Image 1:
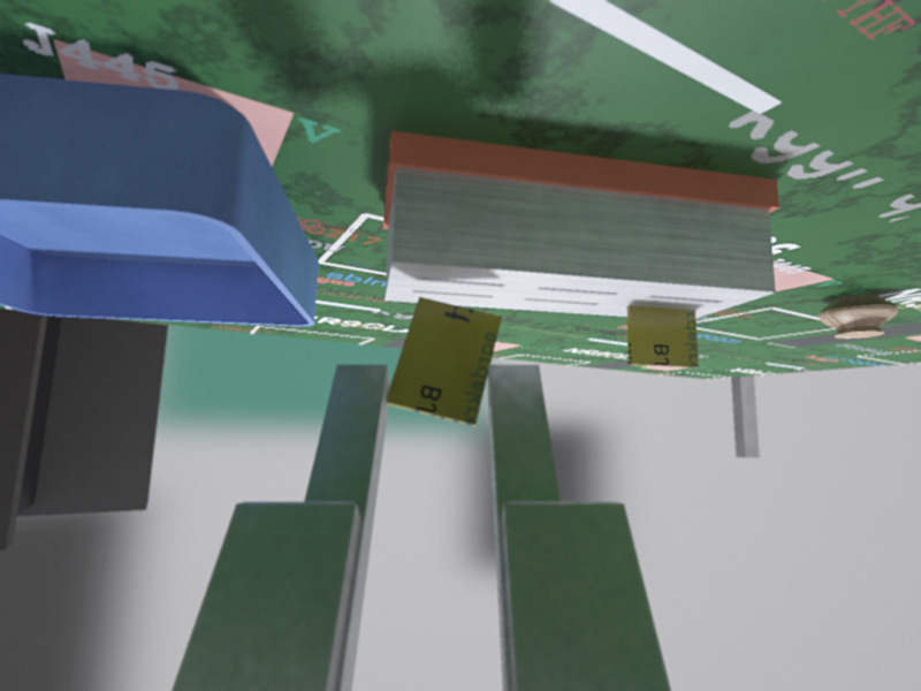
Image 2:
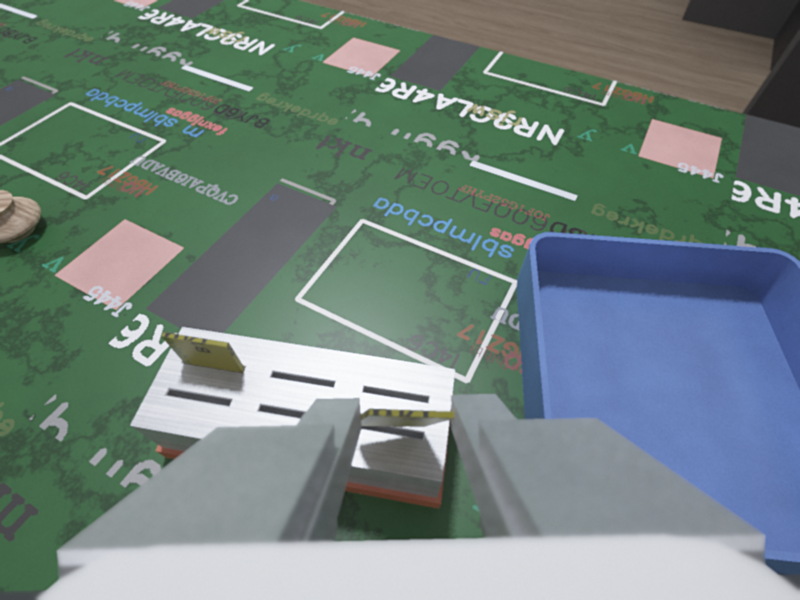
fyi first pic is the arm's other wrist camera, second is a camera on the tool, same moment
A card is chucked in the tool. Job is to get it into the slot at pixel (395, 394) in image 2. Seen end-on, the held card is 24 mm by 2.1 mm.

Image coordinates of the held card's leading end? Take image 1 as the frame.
[460, 307]

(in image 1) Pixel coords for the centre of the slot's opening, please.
[453, 294]

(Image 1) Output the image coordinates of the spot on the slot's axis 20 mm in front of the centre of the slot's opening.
[451, 358]

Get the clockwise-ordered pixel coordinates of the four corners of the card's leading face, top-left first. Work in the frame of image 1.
[419, 295], [502, 315], [501, 319], [419, 299]

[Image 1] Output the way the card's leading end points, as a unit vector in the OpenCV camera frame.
[0.24, -0.89, 0.39]

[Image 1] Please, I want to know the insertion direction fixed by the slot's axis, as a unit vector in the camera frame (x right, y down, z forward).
[0.02, -0.99, 0.16]

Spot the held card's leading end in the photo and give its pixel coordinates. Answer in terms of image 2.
[388, 423]

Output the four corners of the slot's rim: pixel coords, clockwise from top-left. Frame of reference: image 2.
[363, 385], [429, 396], [428, 402], [362, 392]

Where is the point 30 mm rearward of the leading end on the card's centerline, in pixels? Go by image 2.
[411, 414]

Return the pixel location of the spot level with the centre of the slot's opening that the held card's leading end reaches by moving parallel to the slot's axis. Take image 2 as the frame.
[389, 430]

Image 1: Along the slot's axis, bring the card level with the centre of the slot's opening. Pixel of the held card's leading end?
[461, 282]

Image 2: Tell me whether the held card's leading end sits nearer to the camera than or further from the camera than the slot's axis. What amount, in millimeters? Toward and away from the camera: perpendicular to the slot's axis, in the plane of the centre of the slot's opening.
Nearer, 13.4 mm

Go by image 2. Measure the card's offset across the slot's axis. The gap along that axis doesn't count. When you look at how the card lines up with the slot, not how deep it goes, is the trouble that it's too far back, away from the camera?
No

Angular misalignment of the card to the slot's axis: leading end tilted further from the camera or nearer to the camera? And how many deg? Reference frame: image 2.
Further, 15°

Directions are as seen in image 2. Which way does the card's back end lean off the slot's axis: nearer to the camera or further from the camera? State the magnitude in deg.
Nearer, 15°

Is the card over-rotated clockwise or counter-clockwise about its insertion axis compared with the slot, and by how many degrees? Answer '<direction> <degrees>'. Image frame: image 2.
counter-clockwise 11

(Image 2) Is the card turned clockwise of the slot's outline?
No.
